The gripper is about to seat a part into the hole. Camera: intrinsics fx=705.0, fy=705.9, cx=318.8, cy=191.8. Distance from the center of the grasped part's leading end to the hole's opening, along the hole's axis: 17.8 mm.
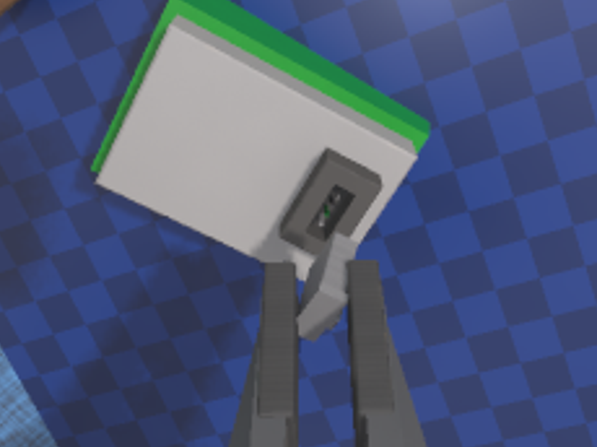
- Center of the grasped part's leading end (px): [333, 255]
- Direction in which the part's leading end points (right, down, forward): [0.21, -0.66, 0.72]
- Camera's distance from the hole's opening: 15.4 cm
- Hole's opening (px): [330, 213]
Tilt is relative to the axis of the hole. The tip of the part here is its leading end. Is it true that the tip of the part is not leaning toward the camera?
No
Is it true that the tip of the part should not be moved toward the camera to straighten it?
Yes
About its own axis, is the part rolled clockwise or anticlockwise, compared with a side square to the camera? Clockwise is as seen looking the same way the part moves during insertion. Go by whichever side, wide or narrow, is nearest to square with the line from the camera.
Clockwise
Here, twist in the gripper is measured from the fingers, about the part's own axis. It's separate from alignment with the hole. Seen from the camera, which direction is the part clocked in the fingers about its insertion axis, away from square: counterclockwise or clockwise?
clockwise
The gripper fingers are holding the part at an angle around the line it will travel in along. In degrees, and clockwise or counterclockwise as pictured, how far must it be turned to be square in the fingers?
25 degrees, counterclockwise
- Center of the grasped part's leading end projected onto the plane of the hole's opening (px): [330, 214]
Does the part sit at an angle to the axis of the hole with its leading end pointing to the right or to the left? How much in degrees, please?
14° right
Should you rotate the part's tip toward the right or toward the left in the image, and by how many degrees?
Toward the left, 14°
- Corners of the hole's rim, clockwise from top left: [334, 183], [356, 195], [325, 242], [304, 232]
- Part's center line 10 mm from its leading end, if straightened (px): [334, 283]
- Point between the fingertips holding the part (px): [322, 289]
